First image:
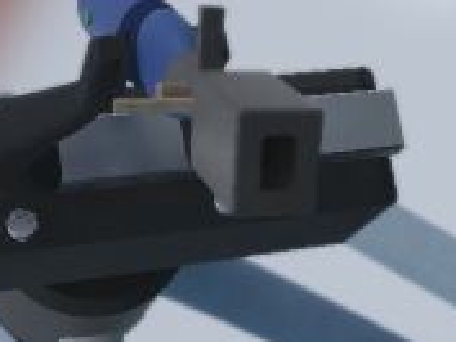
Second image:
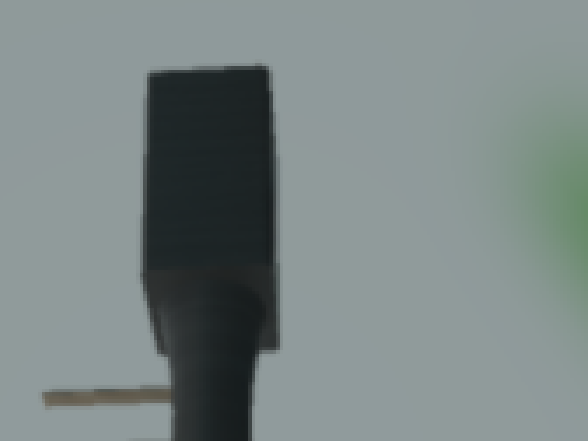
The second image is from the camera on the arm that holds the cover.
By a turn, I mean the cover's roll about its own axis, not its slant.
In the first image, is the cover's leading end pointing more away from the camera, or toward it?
Toward
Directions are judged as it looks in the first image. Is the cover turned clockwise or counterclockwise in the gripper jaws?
Clockwise
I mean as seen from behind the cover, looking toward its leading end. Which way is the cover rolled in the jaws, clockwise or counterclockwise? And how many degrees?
5° counterclockwise
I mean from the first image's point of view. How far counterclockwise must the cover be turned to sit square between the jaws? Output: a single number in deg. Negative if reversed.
5
